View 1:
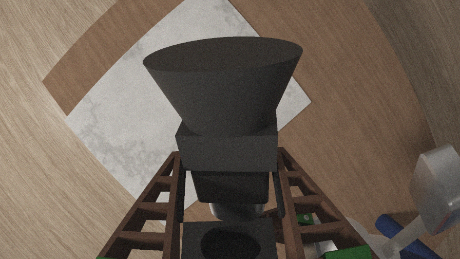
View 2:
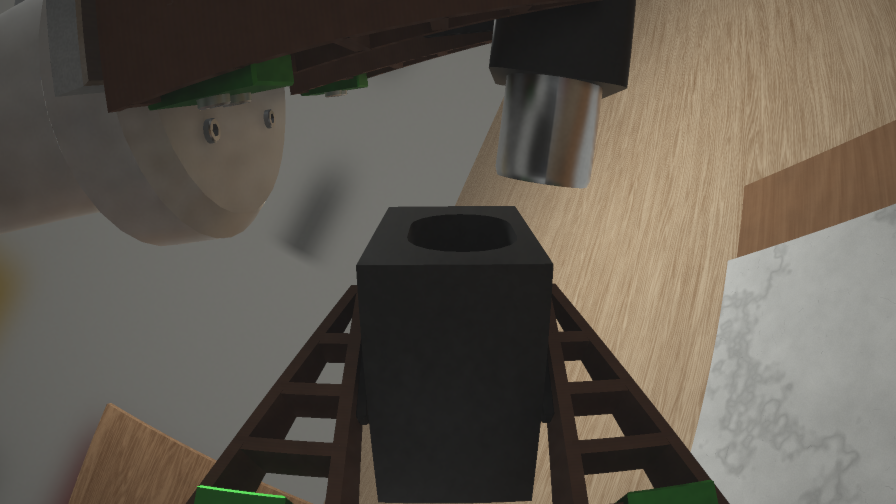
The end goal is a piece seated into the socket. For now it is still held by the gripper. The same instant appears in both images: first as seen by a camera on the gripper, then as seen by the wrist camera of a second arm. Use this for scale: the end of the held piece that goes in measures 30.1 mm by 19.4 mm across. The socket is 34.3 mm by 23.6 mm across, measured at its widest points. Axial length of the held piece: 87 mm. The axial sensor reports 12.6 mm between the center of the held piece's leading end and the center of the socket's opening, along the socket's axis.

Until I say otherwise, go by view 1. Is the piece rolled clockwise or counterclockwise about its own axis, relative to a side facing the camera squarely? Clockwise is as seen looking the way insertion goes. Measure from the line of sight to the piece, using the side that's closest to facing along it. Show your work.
Across its tip, its midline runs from (212, 206) to (263, 208)
Square to the camera, that would run from (212, 210) to (262, 204)
So it's rolled about 10° clockwise
Answer: Clockwise
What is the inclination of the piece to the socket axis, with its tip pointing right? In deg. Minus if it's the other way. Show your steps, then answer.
Tip at (237, 207)
50 mm back along its center line: (229, 135)
If it were straight, that would be at (234, 144)
The difference has a component of 4.3 px left
At about 2.42 px/mm, that's 4.3 / 2.42 = 1.8 mm
Its tail end leans asin(1.8 / 50) = 2° that way, so its tip points right
Answer: 2
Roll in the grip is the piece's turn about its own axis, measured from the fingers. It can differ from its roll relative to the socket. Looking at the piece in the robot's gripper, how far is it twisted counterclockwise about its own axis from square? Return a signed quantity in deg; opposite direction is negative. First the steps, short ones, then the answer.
Across its tip, its midline runs from (212, 206) to (263, 208)
Square in the fingers, that would run from (212, 209) to (262, 205)
So it's rolled about 9° clockwise
Answer: -9
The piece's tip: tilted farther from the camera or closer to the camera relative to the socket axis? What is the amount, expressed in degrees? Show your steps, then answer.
Tip at (237, 207)
50 mm back along its center line: (229, 135)
If it were straight, that would be at (234, 144)
The difference has a component of 10.4 px farther from the camera
At about 1.69 px/mm, that's 10.4 / 1.69 = 6.2 mm
Its tail end leans asin(6.2 / 50) = 7° that way, so its tip points closer to the camera
Answer: 7 deg closer
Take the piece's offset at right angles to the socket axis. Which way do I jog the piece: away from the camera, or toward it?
toward
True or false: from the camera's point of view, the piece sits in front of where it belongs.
False
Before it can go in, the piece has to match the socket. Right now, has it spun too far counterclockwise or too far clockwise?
clockwise
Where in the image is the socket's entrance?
(230, 244)
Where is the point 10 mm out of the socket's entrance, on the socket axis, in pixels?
(230, 237)
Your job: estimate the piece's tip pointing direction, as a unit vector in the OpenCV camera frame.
[0.09, 0.81, 0.57]
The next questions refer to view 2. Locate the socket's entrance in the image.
(461, 230)
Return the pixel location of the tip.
(540, 177)
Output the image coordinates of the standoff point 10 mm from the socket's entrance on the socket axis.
(461, 186)
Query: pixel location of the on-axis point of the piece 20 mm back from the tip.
(553, 84)
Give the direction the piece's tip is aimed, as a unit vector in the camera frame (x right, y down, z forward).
[-0.12, 0.96, 0.25]
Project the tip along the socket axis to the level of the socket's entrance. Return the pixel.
(538, 235)
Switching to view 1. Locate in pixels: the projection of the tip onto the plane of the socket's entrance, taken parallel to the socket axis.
(237, 218)
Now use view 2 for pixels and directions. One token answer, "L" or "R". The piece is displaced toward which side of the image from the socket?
R
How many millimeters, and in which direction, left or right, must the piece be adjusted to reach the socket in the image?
17.1 mm, left
